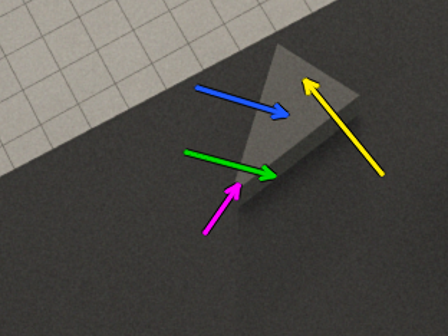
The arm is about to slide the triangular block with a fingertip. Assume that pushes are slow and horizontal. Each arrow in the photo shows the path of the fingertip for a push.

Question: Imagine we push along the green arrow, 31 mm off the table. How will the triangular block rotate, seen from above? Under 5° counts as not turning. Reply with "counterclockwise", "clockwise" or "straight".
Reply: counterclockwise
